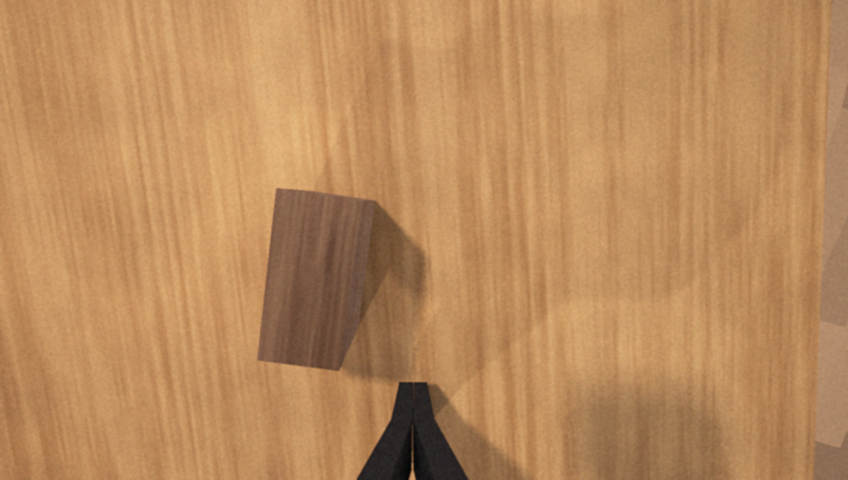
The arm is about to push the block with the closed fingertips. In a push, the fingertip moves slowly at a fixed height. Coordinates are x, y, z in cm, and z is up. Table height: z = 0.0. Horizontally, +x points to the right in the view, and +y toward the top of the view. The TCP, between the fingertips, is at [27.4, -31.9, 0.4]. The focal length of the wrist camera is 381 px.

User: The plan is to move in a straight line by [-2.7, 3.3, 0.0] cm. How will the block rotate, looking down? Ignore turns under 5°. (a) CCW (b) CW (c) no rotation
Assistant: b
